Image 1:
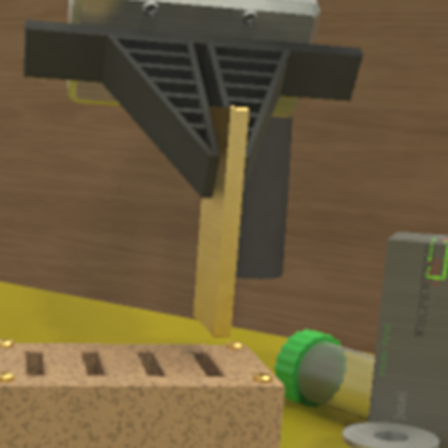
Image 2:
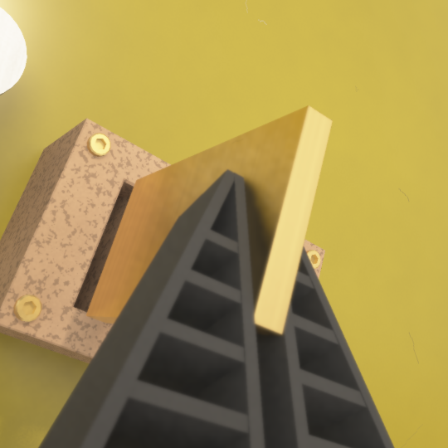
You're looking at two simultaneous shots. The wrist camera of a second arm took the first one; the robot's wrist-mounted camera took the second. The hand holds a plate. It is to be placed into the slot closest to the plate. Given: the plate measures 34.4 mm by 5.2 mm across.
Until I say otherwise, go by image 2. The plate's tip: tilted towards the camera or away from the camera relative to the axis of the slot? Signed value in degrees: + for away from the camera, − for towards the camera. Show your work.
If it were straight, the plate would be seen about 24° from end-on
It's seen about 23° from end-on
Its rear end leans 24 - 23 = 1° towards the camera, so its tip points away from the camera
So: +1
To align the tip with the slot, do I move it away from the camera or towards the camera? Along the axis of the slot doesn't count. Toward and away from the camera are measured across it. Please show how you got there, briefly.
Image 2: tip at (121, 248), slot at (110, 245)
Image 1: tip at (211, 326), slot at (207, 362)
Let g be the gap along the axis, d the offset away from image 2's camera, and s the offset downward in image 2
s ≈ 1.4 mm
In image 2 it looks 2.5 mm out along the axis: 0.39 g + 0.92 d - 0.01 s = 2.5
In image 1 it looks 11.5 mm out along the axis: 0.97 g - 0.16 d + 0.16 s = 11.5
Solving: g = 11.3 mm, d = -2.1 mm
So: Away
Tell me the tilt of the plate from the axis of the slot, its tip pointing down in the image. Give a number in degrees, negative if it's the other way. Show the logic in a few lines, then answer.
Tip at (121, 248)
50 mm back along its center line: (236, 225)
If it were straight, that would be at (243, 225)
The difference has a component of 1.9 px up in the image
At about 5.97 px/mm, that's 1.9 / 5.97 = 0.3 mm
Its rear end leans asin(0.3 / 50) = 0° that way
So: 0
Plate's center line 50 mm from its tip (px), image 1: (223, 163)
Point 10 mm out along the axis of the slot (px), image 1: (209, 332)
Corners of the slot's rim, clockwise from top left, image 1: (190, 350), (206, 350), (225, 376), (208, 376)
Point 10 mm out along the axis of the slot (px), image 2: (126, 241)
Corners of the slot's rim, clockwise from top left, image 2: (124, 181), (142, 190), (94, 314), (74, 306)
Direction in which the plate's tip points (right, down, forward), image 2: [-0.54, 0.19, 0.82]
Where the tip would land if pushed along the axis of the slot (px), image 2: (103, 252)
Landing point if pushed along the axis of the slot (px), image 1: (209, 361)
